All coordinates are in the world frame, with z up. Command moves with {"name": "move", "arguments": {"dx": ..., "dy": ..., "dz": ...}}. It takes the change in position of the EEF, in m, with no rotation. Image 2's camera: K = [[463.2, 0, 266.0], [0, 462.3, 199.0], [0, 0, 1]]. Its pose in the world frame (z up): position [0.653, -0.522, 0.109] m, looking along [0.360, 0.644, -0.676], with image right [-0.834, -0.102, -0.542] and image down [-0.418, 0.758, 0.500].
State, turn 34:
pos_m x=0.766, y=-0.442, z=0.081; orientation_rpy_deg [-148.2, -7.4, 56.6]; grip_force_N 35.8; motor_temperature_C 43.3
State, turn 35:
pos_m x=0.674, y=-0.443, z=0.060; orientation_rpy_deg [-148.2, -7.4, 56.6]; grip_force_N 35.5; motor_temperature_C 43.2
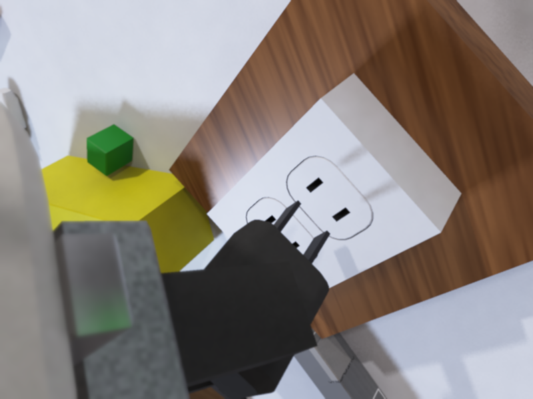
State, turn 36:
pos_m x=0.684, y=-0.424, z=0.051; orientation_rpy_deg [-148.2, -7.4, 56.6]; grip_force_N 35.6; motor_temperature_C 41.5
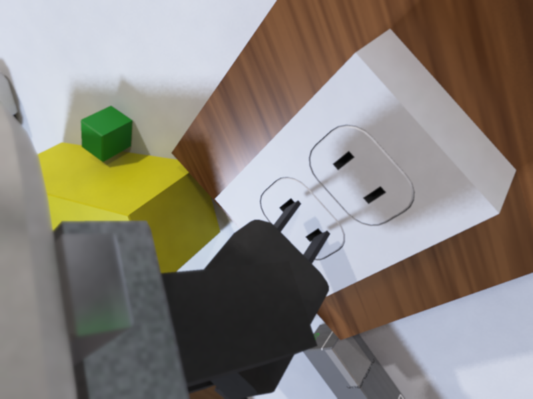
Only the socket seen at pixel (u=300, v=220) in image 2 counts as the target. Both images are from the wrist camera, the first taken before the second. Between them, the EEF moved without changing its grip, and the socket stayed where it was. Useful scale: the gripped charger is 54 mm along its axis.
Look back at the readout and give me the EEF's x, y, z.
x=0.684, y=-0.424, z=0.051
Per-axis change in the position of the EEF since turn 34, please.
x=-0.082, y=0.018, z=-0.030
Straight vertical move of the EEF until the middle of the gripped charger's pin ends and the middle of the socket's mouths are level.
{"name": "move", "arguments": {"dx": 0.000, "dy": 0.000, "dz": -0.003}}
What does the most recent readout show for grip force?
35.6 N
